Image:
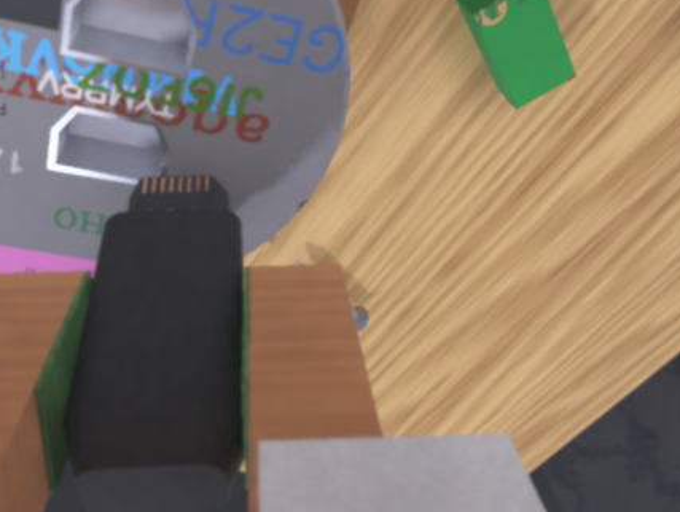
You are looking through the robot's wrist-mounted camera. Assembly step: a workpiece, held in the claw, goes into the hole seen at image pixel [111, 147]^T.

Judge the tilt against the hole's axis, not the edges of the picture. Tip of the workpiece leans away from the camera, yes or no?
No

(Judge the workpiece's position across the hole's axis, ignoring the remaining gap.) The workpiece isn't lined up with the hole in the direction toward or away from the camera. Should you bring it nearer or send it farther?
Nearer

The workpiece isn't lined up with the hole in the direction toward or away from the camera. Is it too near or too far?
Too far

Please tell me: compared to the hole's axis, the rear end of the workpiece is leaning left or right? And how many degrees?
Right, 3°

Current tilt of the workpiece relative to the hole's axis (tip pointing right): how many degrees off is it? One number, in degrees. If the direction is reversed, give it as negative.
-3

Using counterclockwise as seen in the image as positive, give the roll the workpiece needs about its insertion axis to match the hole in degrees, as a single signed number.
-15

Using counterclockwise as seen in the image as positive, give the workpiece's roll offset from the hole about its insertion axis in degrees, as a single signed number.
15
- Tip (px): (179, 198)
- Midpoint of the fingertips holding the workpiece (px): (171, 312)
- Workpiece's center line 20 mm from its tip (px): (171, 291)
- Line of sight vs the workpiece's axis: 47°

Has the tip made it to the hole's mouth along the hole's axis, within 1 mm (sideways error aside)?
Yes
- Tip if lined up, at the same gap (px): (110, 150)
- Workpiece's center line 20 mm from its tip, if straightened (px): (167, 282)
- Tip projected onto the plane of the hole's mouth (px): (180, 194)
